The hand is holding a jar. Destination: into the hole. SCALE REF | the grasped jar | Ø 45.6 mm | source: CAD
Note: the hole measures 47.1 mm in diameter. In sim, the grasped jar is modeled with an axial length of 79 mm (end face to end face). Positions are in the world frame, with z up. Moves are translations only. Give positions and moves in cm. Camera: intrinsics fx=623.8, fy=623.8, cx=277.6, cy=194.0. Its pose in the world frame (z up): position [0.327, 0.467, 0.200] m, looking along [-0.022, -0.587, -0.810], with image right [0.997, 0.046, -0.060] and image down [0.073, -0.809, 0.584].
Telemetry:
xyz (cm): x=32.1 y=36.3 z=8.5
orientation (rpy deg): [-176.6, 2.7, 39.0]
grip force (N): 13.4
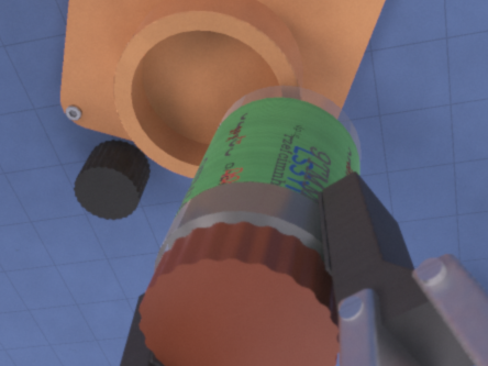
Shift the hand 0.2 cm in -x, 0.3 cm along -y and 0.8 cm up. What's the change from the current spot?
x=-0.2 y=-0.3 z=0.8
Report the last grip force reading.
13.4 N
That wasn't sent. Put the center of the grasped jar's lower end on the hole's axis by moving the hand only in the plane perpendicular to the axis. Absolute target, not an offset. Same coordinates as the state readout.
x=29.5 y=37.5 z=8.5
